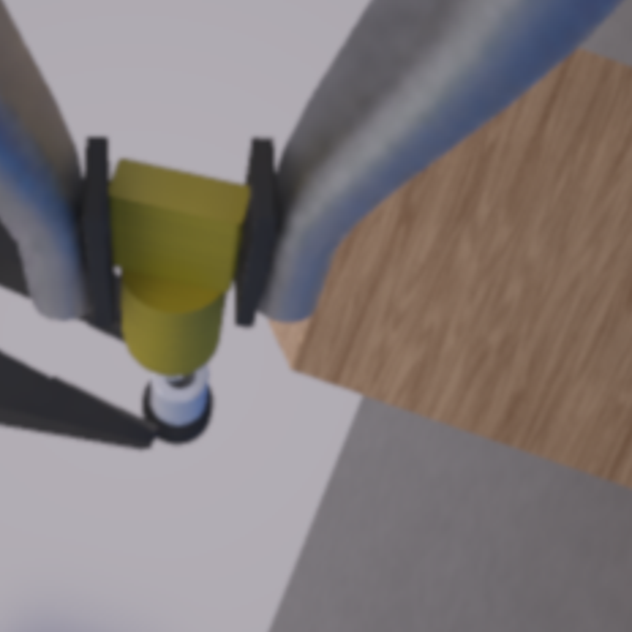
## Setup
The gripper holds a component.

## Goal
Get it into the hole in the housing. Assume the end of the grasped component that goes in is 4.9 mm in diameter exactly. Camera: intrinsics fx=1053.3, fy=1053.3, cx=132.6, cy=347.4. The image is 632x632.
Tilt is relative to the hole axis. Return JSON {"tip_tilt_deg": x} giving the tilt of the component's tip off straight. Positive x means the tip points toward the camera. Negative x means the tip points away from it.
{"tip_tilt_deg": 4}

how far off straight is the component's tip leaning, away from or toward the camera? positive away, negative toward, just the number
-4°

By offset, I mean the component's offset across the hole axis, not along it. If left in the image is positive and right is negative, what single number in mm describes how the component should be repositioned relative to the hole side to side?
-1.5 mm

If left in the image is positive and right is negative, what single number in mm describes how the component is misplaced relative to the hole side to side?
+1.5 mm

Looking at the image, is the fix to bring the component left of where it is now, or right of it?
The fix is to bring it right.
